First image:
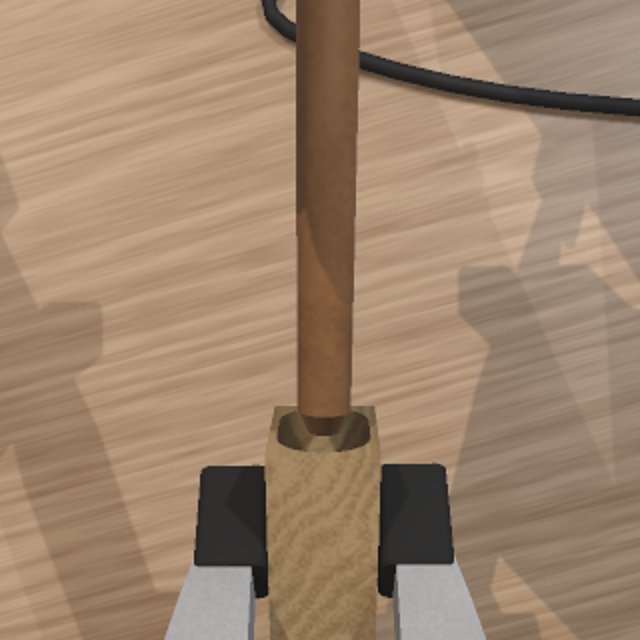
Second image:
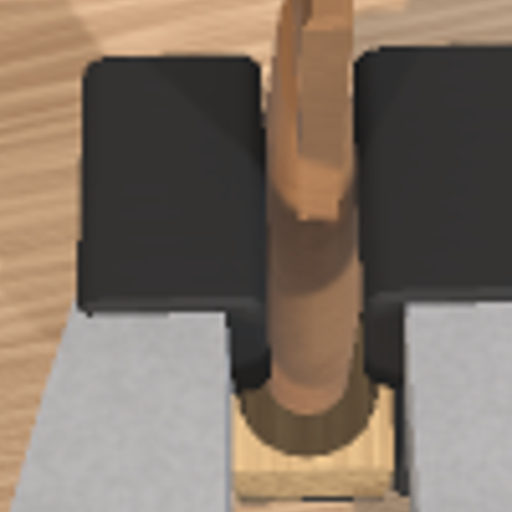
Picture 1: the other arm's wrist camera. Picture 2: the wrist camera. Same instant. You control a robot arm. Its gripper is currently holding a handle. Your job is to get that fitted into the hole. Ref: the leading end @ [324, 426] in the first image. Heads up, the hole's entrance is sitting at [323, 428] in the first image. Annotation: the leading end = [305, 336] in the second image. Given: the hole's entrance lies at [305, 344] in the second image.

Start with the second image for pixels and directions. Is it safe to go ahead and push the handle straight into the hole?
Yes. It's lined up and straight, so guide it straight in.
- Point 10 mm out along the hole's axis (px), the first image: [323, 365]
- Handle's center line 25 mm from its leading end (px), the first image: [325, 259]
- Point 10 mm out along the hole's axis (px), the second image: [305, 329]
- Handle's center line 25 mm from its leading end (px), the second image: [306, 297]
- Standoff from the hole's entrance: 0.2 mm
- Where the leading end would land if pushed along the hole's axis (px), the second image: [305, 336]
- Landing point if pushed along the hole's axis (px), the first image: [324, 427]
